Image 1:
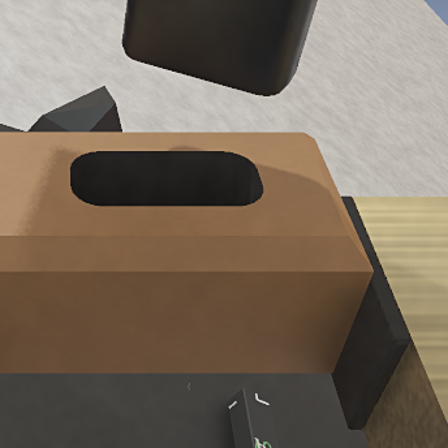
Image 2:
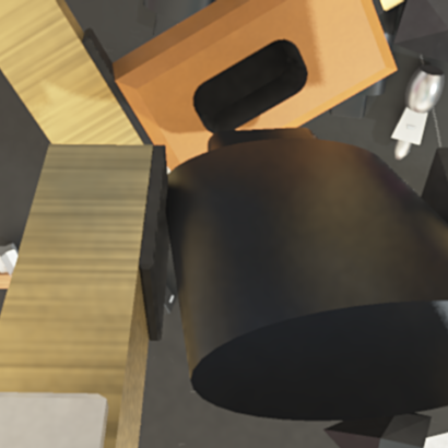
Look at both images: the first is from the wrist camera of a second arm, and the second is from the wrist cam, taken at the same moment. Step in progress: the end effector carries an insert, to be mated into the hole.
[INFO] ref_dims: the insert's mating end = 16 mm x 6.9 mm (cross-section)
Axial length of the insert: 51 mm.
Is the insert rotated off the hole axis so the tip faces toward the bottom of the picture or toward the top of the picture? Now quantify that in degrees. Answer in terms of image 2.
1° up
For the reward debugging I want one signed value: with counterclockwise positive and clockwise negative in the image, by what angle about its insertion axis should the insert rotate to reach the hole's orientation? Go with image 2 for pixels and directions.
27°
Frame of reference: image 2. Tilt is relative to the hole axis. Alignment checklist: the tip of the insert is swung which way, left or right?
right
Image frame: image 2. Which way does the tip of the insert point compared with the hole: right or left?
Right
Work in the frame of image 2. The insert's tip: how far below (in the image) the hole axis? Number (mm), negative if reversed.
7.1
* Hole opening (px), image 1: (165, 177)
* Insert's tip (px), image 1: (206, 63)
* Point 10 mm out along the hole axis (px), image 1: (178, 82)
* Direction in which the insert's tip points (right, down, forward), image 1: [-0.05, 0.70, 0.71]
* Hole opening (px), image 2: (250, 88)
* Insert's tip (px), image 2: (260, 150)
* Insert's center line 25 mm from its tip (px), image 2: (301, 222)
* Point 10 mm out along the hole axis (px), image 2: (266, 104)
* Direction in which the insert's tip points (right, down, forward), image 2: [-0.12, -0.48, 0.87]
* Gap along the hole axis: 8.6 mm
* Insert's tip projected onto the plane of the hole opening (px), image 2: (247, 133)
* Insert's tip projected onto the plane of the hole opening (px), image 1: (193, 142)
